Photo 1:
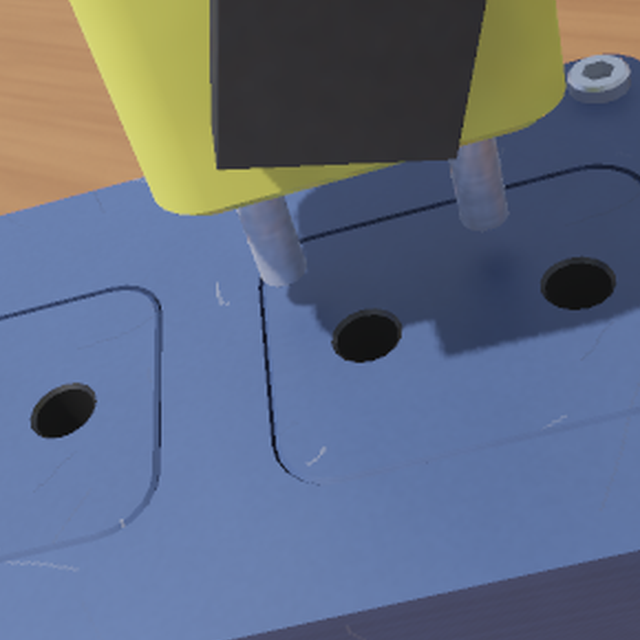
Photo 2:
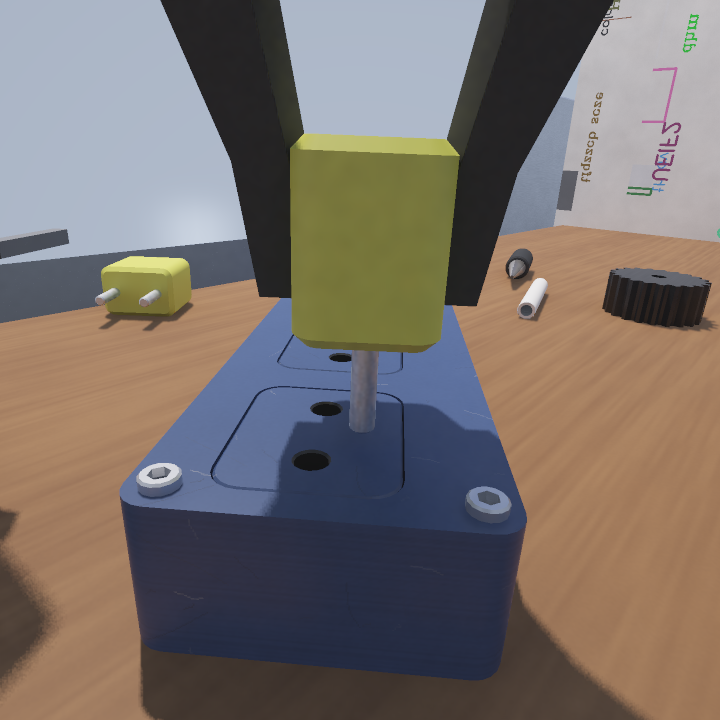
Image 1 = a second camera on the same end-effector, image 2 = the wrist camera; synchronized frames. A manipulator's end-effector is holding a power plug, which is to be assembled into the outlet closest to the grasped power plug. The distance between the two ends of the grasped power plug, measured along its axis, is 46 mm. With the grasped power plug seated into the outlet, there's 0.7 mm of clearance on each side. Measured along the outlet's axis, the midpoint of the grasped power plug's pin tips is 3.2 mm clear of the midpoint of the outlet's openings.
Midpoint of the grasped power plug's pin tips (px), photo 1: (384, 246)
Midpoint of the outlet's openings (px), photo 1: (471, 309)
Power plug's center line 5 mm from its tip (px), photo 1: (373, 206)
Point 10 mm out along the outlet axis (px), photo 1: (450, 227)
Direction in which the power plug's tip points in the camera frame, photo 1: [0.25, 0.74, 0.63]
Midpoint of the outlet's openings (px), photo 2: (319, 431)
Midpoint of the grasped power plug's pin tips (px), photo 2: (363, 403)
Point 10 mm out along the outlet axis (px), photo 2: (320, 381)
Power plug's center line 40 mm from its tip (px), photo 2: (373, 180)
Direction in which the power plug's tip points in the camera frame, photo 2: [-0.04, 0.93, 0.38]
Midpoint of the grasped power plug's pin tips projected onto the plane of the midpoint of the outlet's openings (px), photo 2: (362, 419)
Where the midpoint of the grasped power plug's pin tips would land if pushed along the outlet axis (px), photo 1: (391, 271)
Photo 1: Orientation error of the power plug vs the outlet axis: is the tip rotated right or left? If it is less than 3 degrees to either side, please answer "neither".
neither
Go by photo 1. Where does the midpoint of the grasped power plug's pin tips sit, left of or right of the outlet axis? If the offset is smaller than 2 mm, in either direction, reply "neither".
Left
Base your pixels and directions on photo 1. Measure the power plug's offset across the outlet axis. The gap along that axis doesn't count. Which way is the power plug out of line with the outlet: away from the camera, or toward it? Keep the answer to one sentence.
It is out of line away from the camera.
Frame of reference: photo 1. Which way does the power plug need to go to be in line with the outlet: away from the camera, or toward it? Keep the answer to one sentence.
It needs to go toward the camera.
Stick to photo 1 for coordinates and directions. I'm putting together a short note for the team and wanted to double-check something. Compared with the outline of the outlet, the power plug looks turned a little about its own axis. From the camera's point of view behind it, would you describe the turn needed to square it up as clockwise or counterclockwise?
Clockwise
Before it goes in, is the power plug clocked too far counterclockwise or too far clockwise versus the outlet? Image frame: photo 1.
counterclockwise
